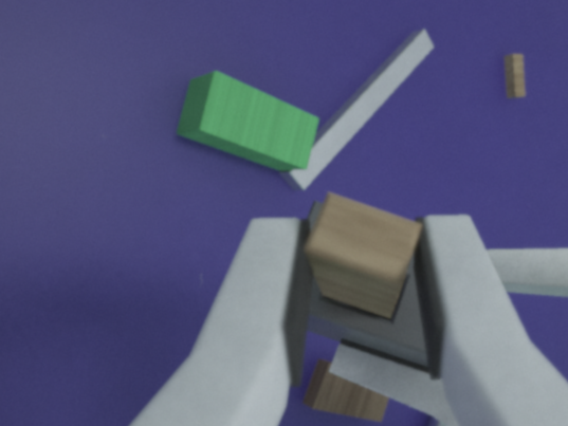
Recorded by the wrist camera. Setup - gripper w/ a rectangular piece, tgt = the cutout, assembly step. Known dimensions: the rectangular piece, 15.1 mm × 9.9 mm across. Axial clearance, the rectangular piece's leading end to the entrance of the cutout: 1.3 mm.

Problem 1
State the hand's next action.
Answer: It's lined up and straight, so slide it straight in.

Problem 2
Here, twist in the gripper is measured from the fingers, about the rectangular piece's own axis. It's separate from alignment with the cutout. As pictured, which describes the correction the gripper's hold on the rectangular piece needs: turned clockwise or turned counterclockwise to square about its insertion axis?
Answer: It needs to be turned counterclockwise.

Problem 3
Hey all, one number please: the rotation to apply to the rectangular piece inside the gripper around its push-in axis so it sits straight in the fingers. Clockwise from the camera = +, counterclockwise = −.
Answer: -21.2°
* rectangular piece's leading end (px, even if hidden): (364, 285)
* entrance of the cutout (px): (364, 286)
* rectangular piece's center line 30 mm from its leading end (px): (363, 249)
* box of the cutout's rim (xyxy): [322, 253, 405, 320]
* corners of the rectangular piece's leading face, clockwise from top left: (341, 257), (400, 278), (388, 314), (327, 293)
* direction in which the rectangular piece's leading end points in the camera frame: [-0.10, 0.27, 0.96]
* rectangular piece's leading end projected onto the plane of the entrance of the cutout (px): (364, 287)
